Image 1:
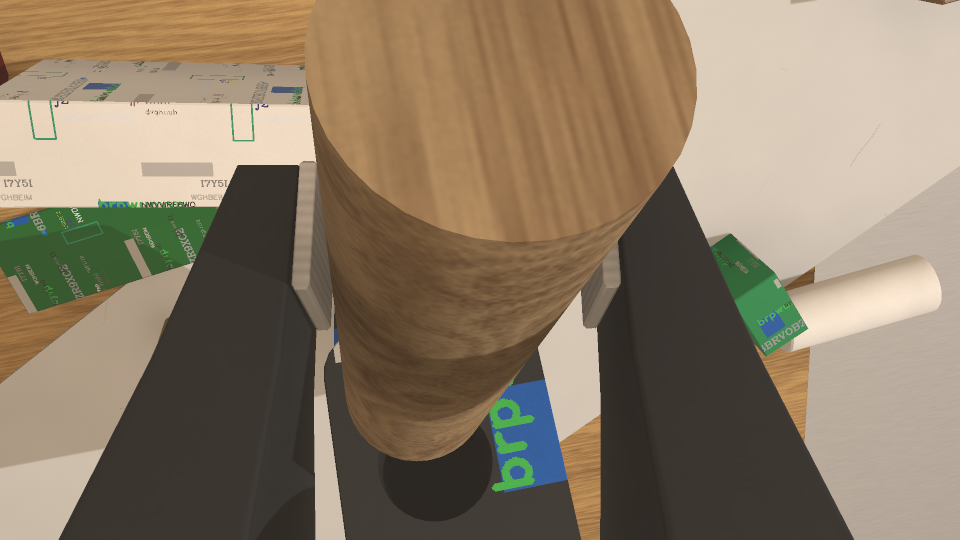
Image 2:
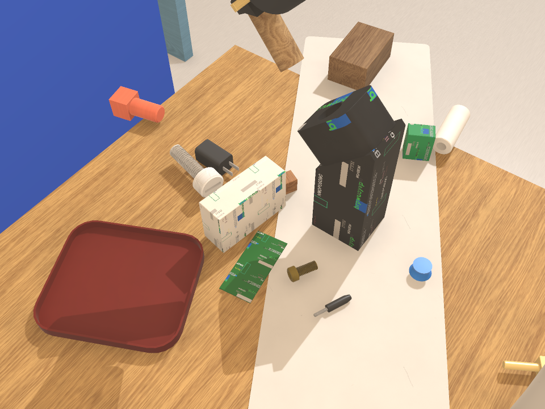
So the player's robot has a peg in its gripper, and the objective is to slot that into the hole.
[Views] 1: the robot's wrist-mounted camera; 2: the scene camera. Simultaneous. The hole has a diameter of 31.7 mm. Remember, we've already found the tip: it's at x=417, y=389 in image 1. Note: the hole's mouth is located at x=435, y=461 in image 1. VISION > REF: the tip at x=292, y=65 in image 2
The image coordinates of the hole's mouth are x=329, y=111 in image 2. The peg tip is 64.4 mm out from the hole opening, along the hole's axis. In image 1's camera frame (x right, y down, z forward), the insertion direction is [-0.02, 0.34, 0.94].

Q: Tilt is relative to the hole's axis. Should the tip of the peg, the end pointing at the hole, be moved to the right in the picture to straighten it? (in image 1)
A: Yes
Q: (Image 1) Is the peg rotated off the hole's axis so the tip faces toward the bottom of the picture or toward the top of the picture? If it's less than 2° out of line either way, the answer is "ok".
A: ok
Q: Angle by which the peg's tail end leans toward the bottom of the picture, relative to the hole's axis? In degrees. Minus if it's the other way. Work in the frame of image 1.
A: 0
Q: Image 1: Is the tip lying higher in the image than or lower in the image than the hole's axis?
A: Higher
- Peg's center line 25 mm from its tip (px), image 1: x=424, y=360
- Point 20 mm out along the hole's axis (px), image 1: x=433, y=451
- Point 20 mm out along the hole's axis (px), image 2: x=319, y=96
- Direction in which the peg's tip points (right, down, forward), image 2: [0.50, 0.82, 0.26]
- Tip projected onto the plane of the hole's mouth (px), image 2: x=325, y=113
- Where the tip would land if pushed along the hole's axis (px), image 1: x=428, y=437
